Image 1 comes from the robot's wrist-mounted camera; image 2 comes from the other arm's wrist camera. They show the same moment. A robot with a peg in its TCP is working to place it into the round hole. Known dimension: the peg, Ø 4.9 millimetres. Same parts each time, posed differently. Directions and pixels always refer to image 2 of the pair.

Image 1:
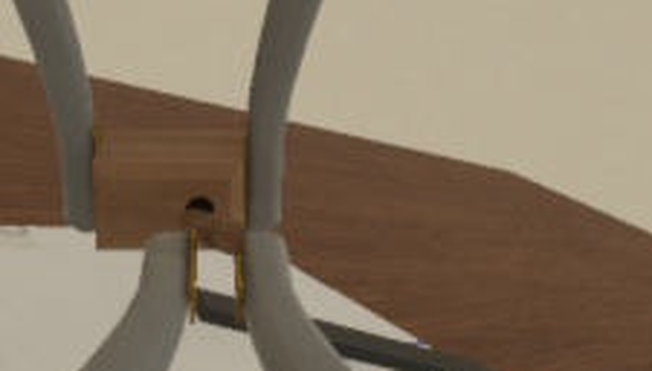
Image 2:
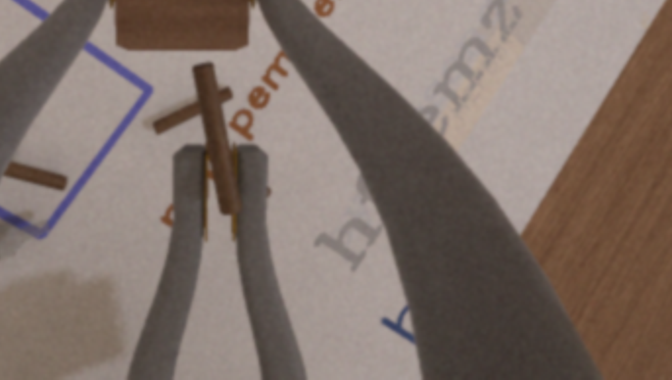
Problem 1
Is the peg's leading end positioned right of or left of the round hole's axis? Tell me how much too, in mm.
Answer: left, 1.3 mm

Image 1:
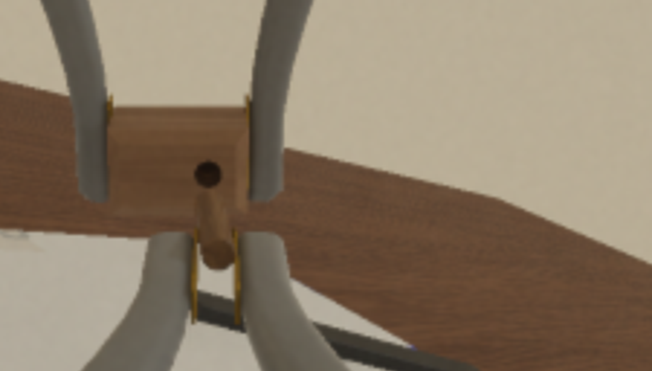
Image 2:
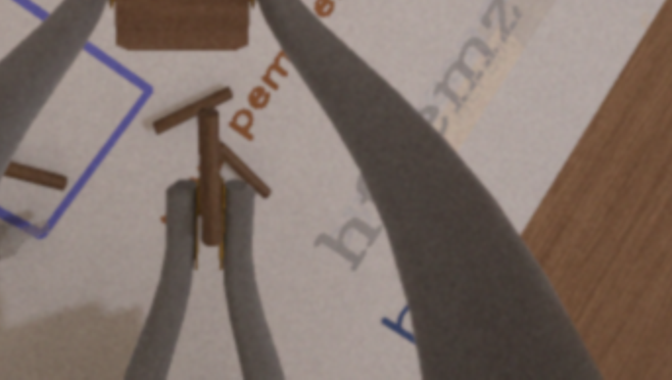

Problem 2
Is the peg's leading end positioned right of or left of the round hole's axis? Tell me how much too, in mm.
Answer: 0.0 mm
